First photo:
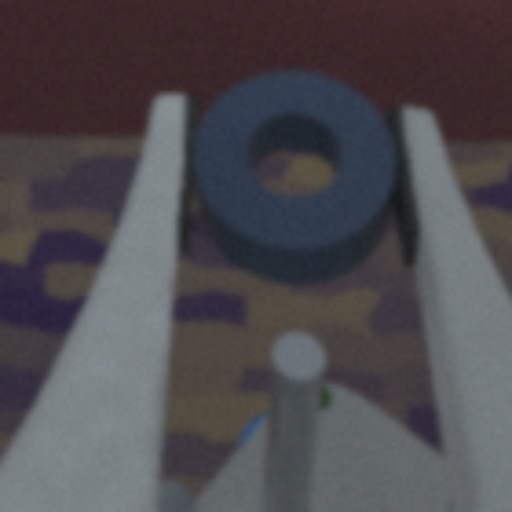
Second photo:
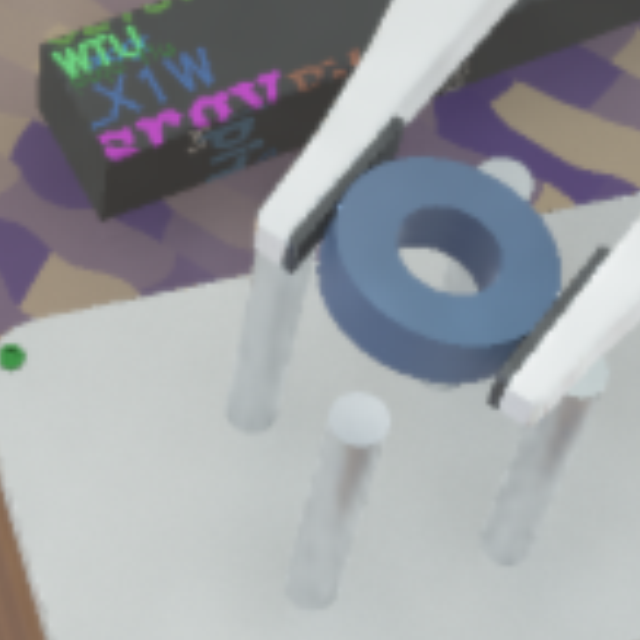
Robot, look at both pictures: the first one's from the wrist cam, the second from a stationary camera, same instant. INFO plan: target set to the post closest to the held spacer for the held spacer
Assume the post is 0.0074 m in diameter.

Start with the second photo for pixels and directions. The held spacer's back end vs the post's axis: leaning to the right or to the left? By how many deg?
8° right
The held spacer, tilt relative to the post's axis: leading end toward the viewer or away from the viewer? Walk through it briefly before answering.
Leading end at (427, 290)
10 mm back along its center line: (457, 235)
If it were straight, that would be at (442, 242)
The difference has a component of 12.2 px away from the viewer
At about 7.81 px/mm, that's 12.2 / 7.81 = 1.6 mm
Its back end leans asin(1.6 / 10) = 9° that way, so its leading end points toward the viewer
=> Toward
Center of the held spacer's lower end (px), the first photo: (294, 190)
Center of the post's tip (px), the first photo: (298, 355)
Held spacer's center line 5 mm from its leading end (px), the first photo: (294, 166)
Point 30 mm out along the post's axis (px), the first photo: (314, 184)
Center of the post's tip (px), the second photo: (359, 419)
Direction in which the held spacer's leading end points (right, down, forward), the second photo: [-0.22, 0.52, 0.82]
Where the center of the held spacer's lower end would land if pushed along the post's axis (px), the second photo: (387, 420)
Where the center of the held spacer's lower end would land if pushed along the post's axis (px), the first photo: (279, 366)
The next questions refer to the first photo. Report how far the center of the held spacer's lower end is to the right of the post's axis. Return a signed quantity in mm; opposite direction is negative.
-2.5
